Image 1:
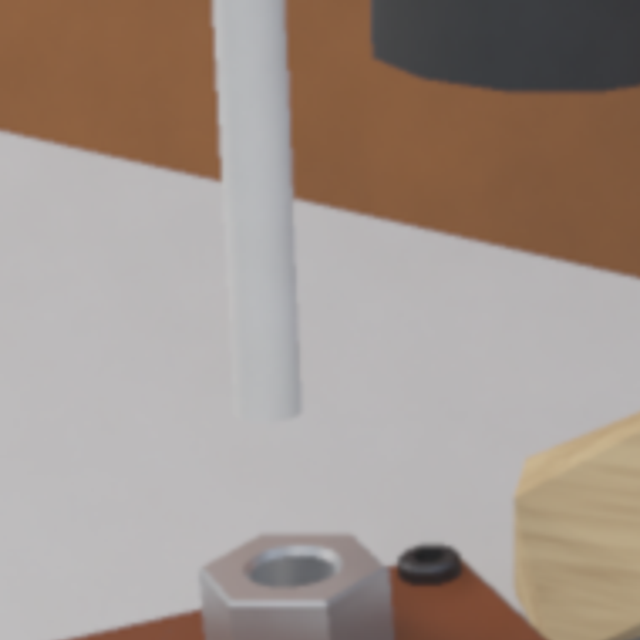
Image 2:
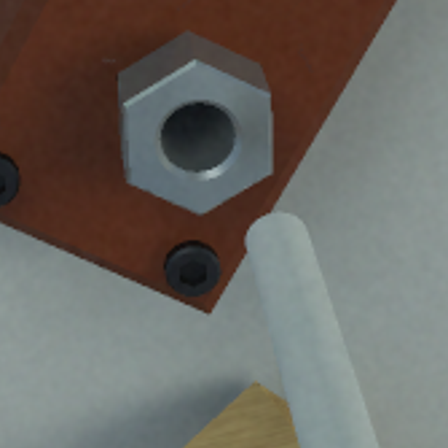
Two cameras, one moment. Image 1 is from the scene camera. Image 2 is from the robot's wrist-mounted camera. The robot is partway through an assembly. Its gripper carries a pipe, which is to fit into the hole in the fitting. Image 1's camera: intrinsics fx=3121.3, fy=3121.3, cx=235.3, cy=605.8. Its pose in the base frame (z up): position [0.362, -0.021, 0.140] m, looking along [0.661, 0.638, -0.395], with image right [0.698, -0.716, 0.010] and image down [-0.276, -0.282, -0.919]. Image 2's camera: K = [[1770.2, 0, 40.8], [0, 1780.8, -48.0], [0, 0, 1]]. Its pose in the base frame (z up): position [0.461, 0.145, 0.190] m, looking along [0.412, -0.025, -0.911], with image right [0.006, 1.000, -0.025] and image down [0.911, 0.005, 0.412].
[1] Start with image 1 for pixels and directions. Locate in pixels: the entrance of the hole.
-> (292, 566)

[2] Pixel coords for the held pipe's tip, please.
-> (268, 412)

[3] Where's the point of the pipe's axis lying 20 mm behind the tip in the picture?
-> (258, 198)

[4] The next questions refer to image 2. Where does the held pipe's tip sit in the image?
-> (277, 239)

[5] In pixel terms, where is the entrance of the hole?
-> (198, 140)

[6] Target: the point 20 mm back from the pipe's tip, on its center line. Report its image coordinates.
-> (314, 365)

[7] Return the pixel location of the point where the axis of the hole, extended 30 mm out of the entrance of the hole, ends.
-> (235, 287)

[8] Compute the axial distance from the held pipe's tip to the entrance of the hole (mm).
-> 12

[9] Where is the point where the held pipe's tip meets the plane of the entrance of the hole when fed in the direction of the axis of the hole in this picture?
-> (260, 184)

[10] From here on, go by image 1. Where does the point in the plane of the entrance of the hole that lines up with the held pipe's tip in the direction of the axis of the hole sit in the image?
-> (279, 530)

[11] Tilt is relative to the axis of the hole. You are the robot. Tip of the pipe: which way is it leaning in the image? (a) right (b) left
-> b

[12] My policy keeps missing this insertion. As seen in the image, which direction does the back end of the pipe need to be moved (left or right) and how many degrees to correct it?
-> Left, 2 degrees

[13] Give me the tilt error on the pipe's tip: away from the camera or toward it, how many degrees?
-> Toward the camera, 4°

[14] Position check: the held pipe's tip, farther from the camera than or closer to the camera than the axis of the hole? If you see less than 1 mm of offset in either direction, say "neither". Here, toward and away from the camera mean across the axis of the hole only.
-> Farther

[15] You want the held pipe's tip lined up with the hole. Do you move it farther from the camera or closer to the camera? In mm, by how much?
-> 8 mm closer

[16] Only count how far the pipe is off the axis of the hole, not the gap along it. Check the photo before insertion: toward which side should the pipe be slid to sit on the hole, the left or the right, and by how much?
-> The right, 1 mm

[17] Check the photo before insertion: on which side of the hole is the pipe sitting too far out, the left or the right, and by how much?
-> The left, 1 mm

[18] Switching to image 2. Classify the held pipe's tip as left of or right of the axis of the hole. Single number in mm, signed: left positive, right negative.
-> -5
